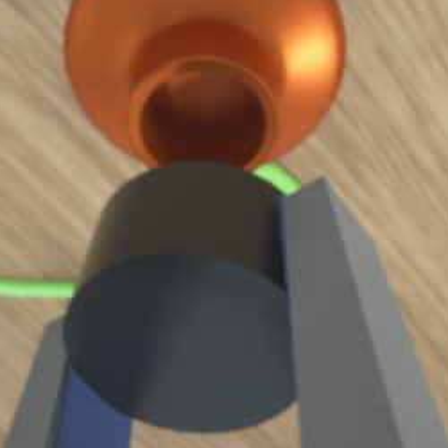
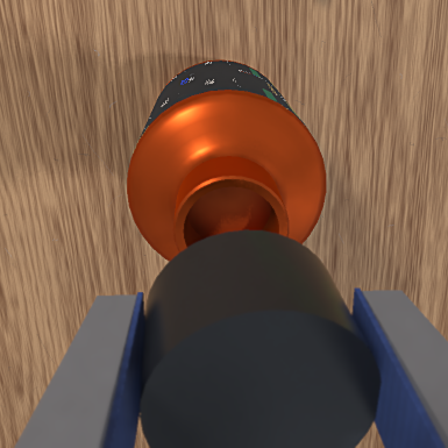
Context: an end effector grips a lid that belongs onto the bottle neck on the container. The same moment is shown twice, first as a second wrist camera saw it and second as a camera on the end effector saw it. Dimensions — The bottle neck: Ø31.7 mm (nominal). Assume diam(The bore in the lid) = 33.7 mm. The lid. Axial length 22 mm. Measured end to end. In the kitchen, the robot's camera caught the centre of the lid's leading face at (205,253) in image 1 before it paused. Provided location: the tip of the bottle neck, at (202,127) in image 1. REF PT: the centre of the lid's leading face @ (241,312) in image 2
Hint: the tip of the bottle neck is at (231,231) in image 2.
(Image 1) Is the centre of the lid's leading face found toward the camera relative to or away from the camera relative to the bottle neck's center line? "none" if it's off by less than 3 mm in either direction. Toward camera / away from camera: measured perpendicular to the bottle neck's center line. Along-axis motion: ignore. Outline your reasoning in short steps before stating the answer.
Image 1: leading end at (205,253), bottle neck at (202,127)
Image 2: leading end at (241,312), bottle neck at (231,231)
Let g be the gap along the axis, d the offset away from image 1's camera, and s the offset to the right in image 1
s ≈ 1.0 mm
In image 1 it looks 21.1 mm out along the axis: 0.53 g + 0.85 d = 21.1
In image 2 it looks 15.9 mm out along the axis: 0.45 g - 0.66 d - 0.6 s = 15.9
Solving: g = 38.2 mm, d = 1.0 mm
Answer: none
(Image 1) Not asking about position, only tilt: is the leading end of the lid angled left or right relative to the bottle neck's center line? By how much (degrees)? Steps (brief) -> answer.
Leading end at (205,253)
20 mm back along its center line: (190,339)
If it were straight, that would be at (203,340)
The difference has a component of 13.0 px left
At about 6.72 px/mm, that's 13.0 / 6.72 = 1.9 mm
Its tail end leans asin(1.9 / 20) = 5° that way, so its leading end points right
Answer: 5° right
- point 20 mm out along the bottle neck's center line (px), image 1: (201,184)
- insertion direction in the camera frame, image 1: [0.00, -0.59, 0.80]
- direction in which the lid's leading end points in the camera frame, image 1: [0.10, -0.59, 0.80]
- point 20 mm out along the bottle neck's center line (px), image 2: (235,270)
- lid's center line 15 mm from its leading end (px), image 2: (254,371)
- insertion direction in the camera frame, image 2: [0.00, -0.32, 0.95]
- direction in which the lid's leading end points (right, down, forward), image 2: [-0.08, -0.38, 0.92]
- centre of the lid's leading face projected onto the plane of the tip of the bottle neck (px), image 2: (231,226)
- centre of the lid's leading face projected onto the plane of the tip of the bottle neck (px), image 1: (207,132)
